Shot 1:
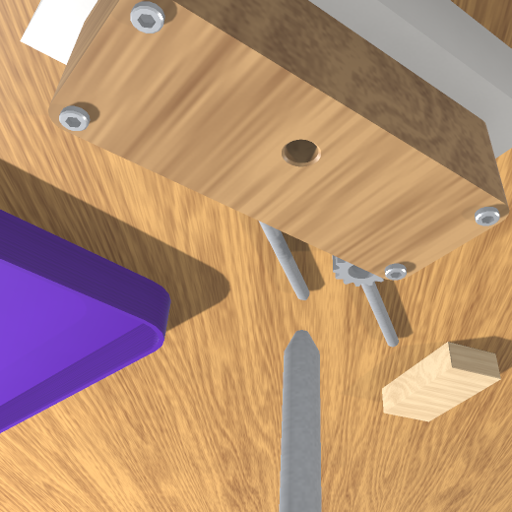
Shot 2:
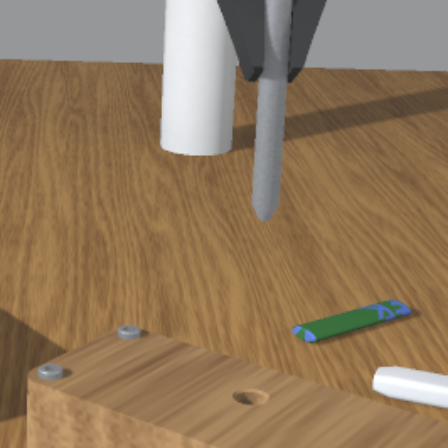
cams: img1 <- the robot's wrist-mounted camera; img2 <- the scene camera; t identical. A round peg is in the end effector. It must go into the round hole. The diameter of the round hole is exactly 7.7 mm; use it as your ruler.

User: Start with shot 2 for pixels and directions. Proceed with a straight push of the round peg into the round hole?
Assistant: Yes. It's lined up and straight, so slide it straight in.
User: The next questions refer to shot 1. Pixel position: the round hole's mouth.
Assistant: [301, 153]
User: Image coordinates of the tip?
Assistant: [301, 333]
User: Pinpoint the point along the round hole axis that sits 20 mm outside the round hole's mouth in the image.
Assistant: [300, 225]
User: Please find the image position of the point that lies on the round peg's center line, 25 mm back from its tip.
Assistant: [300, 488]
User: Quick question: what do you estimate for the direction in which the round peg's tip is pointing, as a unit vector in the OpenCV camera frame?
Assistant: [0.01, -0.73, 0.68]
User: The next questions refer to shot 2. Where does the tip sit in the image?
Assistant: [264, 219]
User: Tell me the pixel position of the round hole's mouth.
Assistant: [251, 396]
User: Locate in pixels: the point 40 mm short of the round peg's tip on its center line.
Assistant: [275, 44]
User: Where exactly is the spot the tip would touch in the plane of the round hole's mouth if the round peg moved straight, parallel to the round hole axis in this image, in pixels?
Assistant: [253, 396]
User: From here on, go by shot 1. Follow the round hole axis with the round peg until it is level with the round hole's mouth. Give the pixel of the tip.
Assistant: [303, 152]
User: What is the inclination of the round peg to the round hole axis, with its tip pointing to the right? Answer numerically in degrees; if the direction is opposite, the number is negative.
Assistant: 0.0
